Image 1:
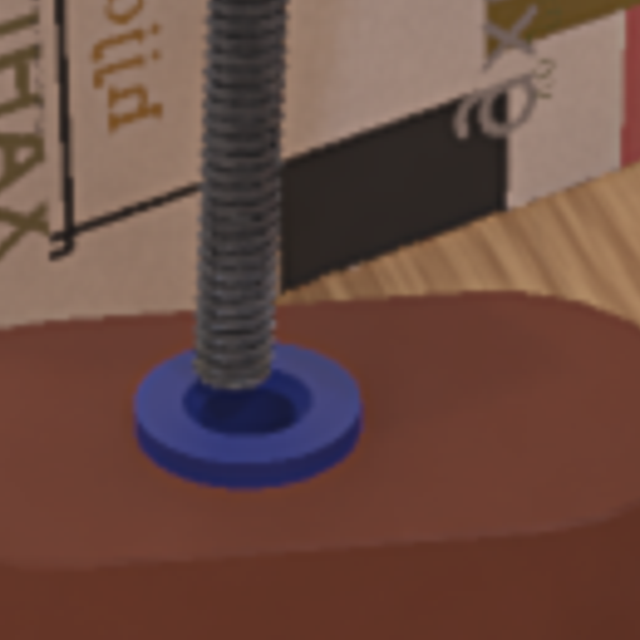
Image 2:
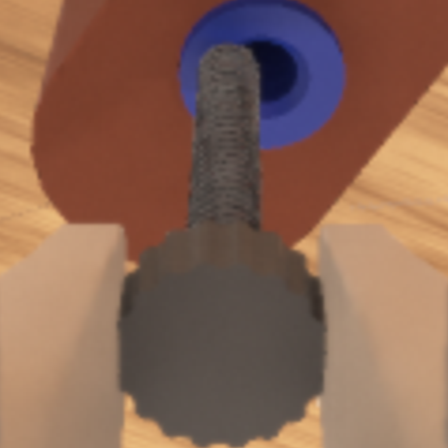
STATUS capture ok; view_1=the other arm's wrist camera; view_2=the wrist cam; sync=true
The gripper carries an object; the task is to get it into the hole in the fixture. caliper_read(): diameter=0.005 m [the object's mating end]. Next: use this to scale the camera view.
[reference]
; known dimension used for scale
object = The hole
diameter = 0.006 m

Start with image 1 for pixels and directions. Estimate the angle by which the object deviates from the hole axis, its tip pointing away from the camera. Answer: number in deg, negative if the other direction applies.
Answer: -4
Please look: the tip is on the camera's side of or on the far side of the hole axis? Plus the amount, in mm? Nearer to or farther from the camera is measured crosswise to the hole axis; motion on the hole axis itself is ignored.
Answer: far side, 2.8 mm
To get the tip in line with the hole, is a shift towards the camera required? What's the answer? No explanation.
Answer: yes
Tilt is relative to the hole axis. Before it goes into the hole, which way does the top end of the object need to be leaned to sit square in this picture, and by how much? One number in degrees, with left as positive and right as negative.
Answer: 3°
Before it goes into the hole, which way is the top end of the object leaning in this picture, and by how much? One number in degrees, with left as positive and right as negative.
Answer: -3°
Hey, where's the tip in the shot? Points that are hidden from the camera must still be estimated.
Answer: (232, 371)
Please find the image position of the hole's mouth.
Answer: (248, 400)
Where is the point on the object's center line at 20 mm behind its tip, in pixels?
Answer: (244, 74)
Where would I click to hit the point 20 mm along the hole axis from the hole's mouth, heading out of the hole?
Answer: (242, 112)
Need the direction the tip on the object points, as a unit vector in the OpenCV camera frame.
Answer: [-0.06, 0.89, 0.46]
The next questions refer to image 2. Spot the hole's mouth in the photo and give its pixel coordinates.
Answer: (262, 78)
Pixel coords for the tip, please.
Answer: (228, 69)
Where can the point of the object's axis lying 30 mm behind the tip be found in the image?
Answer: (222, 284)
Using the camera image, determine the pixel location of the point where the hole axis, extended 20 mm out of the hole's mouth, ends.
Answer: (270, 227)
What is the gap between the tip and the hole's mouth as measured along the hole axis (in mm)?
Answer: 0.3 mm
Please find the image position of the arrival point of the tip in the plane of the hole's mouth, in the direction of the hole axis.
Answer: (228, 67)
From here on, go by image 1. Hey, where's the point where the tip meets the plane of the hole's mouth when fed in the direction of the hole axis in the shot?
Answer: (232, 376)
